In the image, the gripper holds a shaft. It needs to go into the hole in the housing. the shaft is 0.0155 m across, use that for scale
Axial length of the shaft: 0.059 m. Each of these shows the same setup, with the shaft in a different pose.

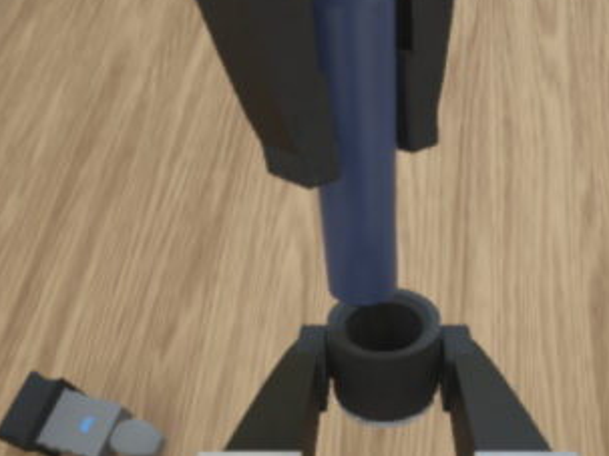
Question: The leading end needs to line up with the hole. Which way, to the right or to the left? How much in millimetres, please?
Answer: Right, 4.5 mm

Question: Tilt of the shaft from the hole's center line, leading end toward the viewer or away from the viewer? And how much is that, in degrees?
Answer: Toward, 0.4°
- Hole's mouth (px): (383, 320)
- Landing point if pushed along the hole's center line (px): (365, 329)
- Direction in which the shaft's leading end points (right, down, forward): [0.03, 0.76, 0.65]

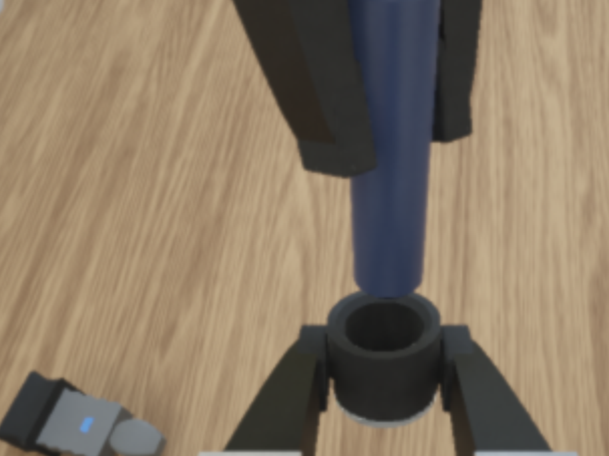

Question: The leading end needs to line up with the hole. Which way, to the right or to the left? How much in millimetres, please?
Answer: Left, 1.2 mm

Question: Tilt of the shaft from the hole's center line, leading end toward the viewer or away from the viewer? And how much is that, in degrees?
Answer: Away, 1.7°
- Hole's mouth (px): (383, 320)
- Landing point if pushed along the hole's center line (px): (388, 323)
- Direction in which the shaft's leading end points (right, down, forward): [0.00, 0.73, 0.68]

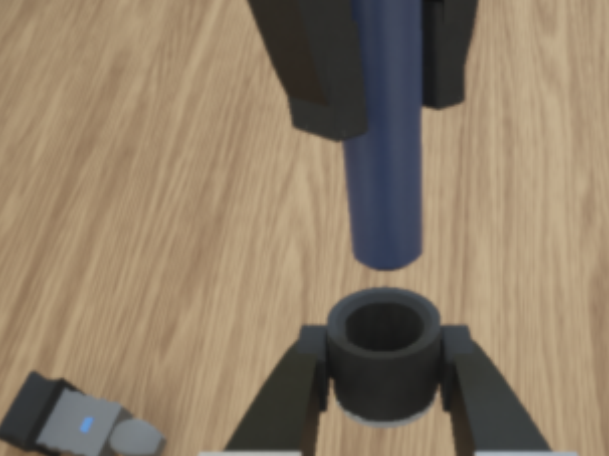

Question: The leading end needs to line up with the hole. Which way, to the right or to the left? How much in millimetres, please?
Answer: Left, 1.3 mm

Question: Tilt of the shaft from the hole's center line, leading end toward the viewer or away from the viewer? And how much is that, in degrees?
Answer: Toward, 2.4°
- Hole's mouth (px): (383, 320)
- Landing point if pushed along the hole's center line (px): (389, 319)
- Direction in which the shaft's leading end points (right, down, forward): [0.06, 0.78, 0.63]

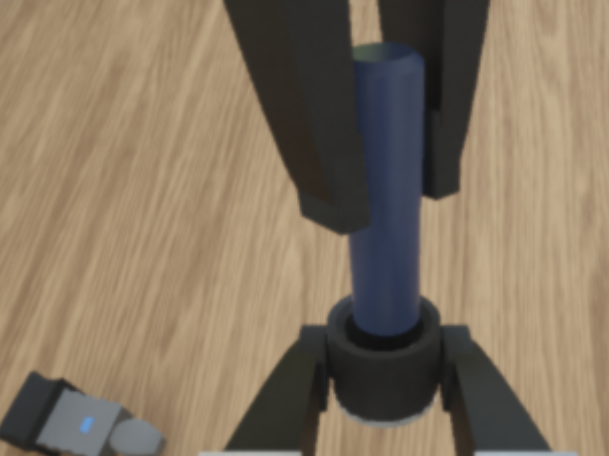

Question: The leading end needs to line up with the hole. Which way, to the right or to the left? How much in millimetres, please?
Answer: Left, 0.6 mm

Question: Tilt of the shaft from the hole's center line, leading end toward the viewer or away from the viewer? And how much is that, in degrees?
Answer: Away, 0.2°
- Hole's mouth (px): (383, 320)
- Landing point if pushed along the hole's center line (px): (386, 321)
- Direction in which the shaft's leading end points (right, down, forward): [0.03, 0.75, 0.66]

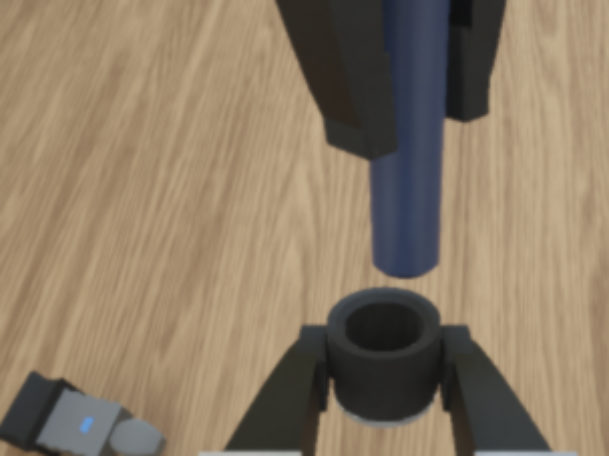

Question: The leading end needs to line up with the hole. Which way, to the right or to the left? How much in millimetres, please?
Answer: Left, 5.2 mm

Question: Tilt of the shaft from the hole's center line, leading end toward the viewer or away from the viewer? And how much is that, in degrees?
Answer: Toward, 7.5°
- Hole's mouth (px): (383, 320)
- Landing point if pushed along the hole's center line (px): (405, 308)
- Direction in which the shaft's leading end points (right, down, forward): [0.02, 0.83, 0.55]

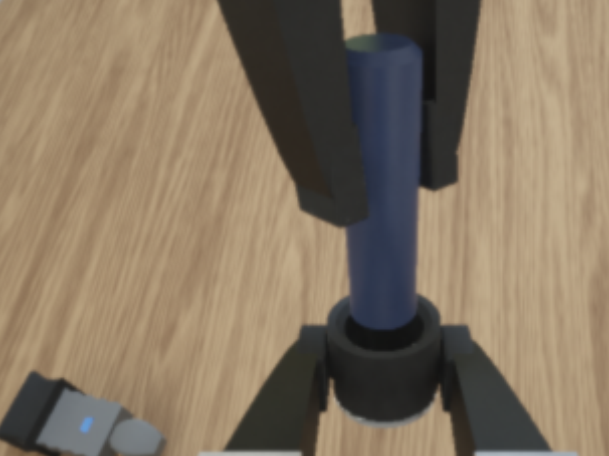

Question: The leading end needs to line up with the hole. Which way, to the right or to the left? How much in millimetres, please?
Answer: 0.0 mm

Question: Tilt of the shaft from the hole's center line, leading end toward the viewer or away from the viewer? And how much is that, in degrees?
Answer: 0.0°
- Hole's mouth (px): (383, 320)
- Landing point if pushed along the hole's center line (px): (383, 320)
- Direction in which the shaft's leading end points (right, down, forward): [0.03, 0.75, 0.66]

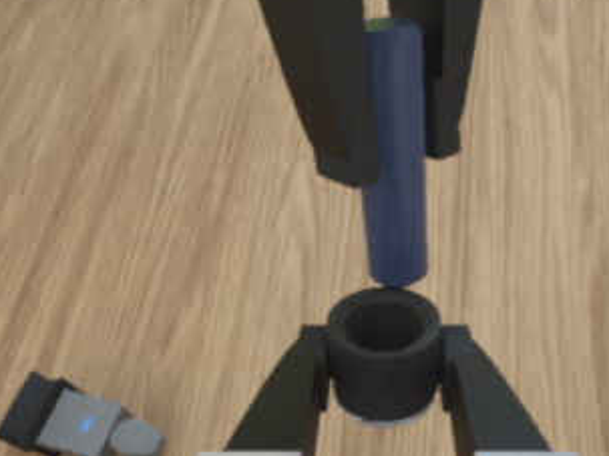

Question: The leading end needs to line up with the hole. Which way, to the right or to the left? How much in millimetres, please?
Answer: Left, 3.9 mm

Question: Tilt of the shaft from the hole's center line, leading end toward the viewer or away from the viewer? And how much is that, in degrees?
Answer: Toward, 0.7°
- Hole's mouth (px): (383, 320)
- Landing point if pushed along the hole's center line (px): (398, 276)
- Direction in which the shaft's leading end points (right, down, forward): [0.08, 0.76, 0.65]

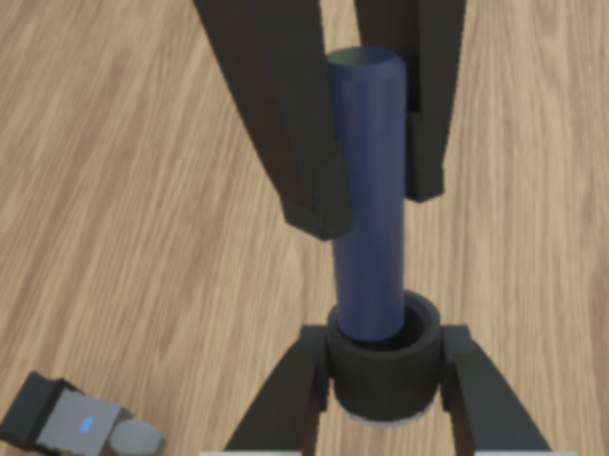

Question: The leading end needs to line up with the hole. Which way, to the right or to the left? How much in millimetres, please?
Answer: Right, 3.0 mm

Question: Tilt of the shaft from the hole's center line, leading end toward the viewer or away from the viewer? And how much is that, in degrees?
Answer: 0.0°
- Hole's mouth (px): (383, 320)
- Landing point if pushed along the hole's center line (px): (371, 325)
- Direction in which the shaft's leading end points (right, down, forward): [0.02, 0.75, 0.66]
